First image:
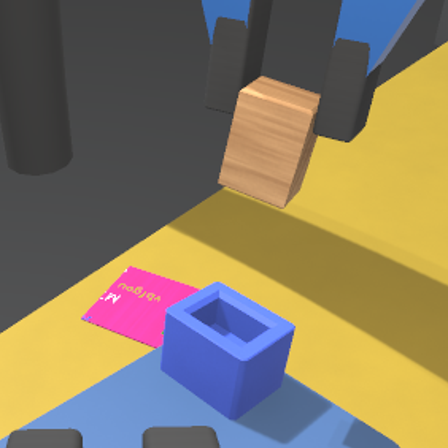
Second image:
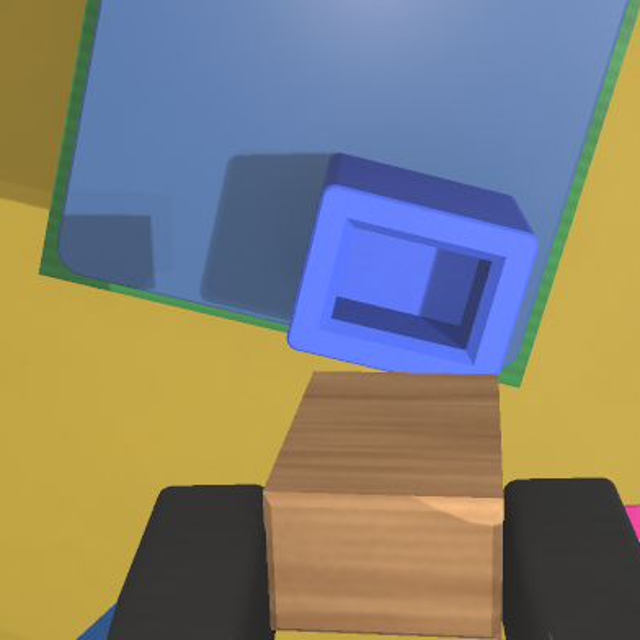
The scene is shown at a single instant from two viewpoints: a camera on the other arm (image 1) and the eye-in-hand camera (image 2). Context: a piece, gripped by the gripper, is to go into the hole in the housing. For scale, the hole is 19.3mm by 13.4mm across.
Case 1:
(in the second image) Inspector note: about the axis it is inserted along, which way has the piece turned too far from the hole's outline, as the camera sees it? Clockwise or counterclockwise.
counterclockwise
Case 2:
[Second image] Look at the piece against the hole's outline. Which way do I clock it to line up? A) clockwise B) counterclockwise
A
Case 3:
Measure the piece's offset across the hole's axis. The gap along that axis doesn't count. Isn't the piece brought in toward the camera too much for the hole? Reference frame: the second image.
Yes
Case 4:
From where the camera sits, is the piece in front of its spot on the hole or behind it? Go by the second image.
in front
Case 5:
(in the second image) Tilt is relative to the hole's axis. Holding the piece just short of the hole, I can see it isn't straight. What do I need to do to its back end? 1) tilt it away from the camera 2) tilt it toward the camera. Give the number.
1
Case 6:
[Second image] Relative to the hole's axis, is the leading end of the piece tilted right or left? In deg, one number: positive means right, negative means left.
6
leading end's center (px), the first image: x=258, y=188
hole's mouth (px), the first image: x=230, y=317
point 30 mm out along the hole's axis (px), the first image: x=245, y=226
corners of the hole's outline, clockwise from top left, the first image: x=189, y=310, x=219, y=293, x=271, y=324, x=241, y=343
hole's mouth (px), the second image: x=411, y=293
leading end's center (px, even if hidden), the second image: x=406, y=425
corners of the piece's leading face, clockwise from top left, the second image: x=322, y=375, x=490, y=378, x=489, y=475, x=326, y=471
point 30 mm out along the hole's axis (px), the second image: x=421, y=381
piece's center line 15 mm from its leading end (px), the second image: x=393, y=501
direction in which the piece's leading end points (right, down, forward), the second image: [0.09, -0.25, 0.96]
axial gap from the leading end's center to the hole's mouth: 42 mm
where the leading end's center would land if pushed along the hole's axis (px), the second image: x=397, y=289
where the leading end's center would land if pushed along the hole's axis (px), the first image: x=235, y=320
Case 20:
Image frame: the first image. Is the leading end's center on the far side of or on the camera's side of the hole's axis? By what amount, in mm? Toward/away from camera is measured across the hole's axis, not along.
1 mm to the camera's side
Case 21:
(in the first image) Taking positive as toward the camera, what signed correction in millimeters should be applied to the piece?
-1 mm
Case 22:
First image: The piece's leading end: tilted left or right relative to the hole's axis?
left
